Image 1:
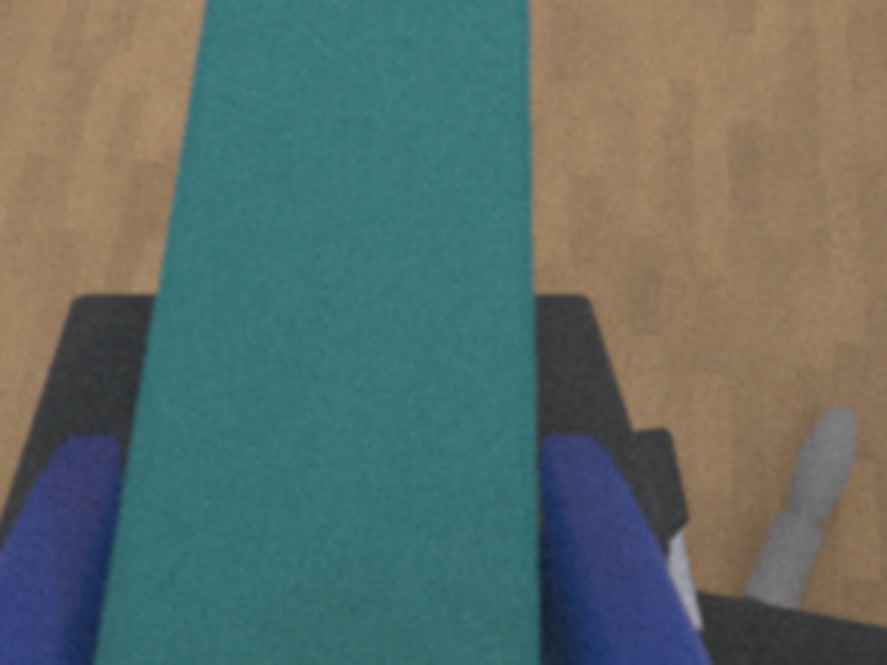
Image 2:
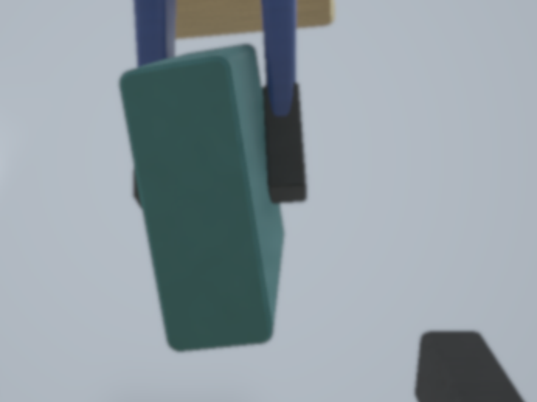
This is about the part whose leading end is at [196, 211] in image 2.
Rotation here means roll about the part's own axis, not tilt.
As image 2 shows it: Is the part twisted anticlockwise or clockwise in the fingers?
anticlockwise
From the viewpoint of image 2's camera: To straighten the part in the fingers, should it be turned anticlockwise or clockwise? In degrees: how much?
clockwise, 4°
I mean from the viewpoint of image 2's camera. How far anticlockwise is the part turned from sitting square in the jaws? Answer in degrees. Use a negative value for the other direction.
4
